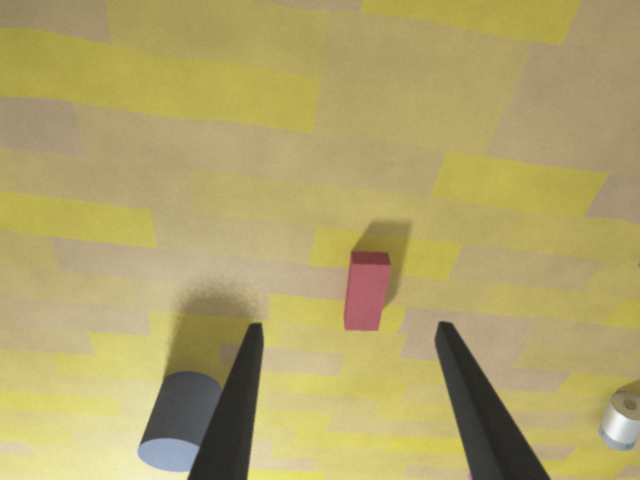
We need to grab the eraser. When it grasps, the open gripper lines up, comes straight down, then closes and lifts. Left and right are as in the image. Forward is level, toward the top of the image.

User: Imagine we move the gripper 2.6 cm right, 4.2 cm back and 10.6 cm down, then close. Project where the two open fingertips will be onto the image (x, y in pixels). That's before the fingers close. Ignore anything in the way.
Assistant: (331, 242) and (422, 241)

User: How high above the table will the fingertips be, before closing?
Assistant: 0.4 cm

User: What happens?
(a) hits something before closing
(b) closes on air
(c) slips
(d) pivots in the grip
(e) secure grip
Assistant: b

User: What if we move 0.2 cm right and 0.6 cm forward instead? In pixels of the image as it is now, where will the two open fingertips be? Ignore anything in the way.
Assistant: (267, 318) and (446, 317)

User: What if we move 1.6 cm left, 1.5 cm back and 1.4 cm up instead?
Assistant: (208, 401) and (386, 399)

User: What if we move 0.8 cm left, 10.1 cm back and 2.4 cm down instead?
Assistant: (268, 429) and (373, 429)

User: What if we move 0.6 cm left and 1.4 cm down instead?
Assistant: (249, 299) and (407, 298)
